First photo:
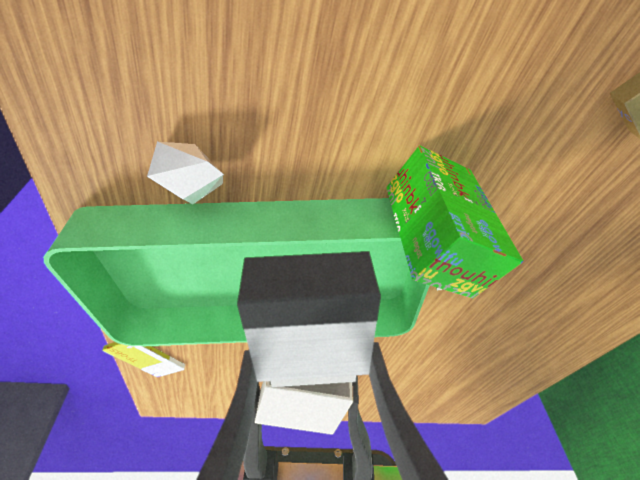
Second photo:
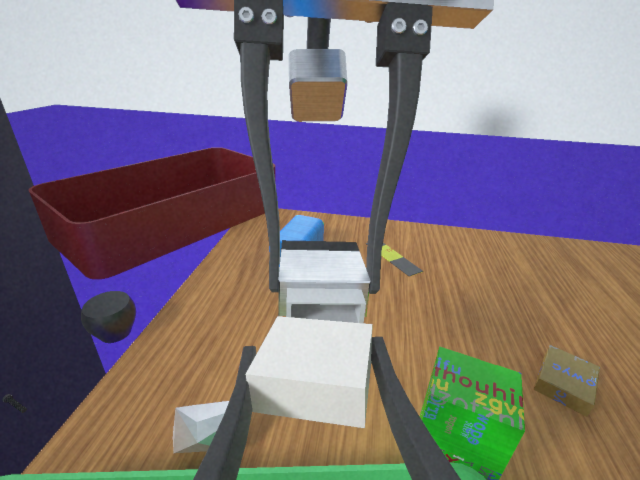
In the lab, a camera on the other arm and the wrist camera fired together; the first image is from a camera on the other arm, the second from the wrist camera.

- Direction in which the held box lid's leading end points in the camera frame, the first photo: [0.24, -0.76, -0.60]
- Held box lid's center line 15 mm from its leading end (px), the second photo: [315, 365]
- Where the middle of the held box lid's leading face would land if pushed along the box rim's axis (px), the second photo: [322, 320]
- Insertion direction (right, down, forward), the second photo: [-0.06, -0.39, 0.92]
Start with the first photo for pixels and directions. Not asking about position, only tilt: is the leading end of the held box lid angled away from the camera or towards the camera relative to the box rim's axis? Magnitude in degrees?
0°
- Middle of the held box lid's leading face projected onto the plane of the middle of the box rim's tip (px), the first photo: [310, 363]
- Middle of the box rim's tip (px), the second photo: [325, 314]
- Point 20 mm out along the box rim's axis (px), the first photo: [314, 397]
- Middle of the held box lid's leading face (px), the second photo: [324, 336]
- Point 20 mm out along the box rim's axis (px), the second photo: [330, 350]
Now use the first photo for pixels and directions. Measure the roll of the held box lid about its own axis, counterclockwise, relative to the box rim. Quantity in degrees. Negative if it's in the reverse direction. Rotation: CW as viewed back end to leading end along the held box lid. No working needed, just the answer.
5
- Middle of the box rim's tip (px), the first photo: [313, 370]
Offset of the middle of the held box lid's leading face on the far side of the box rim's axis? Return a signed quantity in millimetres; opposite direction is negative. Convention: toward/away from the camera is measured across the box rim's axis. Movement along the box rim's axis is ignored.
3.0
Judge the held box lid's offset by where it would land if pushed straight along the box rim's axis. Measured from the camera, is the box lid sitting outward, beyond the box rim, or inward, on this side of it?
Outward
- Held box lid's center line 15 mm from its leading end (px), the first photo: [302, 395]
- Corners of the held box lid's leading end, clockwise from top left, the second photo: [277, 315], [372, 323], [371, 357], [281, 348]
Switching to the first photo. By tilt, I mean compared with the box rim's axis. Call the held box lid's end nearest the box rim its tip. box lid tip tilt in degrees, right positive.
15
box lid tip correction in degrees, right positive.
-15
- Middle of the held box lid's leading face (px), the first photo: [311, 376]
